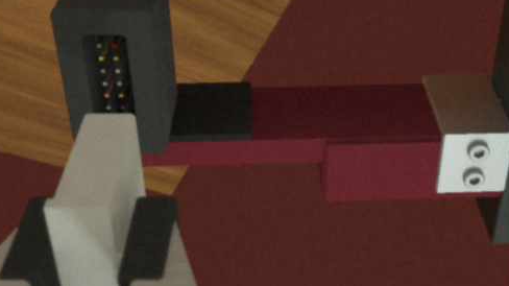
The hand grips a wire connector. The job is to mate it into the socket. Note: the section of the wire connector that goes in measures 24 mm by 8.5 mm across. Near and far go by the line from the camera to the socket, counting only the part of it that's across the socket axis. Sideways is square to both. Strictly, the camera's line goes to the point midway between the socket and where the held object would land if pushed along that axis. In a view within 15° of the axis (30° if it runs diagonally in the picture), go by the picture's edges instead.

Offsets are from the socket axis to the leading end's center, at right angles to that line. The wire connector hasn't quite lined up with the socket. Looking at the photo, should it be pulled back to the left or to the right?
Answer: It should be pulled back to the left.
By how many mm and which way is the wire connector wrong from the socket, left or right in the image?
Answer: 5.9 mm right
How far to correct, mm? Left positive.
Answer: 5.9 mm
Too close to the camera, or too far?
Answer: Too close.
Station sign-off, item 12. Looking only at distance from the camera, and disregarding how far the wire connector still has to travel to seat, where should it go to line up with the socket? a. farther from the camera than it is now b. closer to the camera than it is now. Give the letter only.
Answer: a
